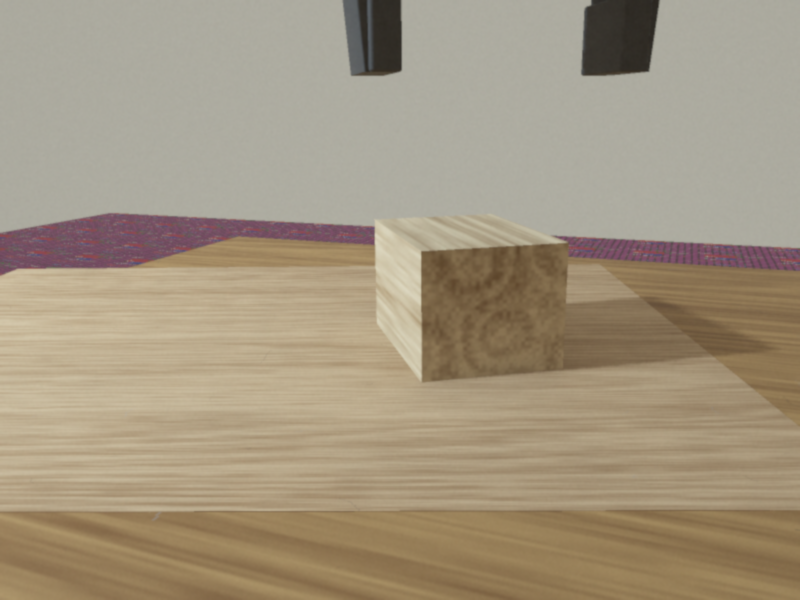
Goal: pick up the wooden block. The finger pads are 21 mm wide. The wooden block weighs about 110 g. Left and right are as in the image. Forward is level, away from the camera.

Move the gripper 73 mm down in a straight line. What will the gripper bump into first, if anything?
Nothing
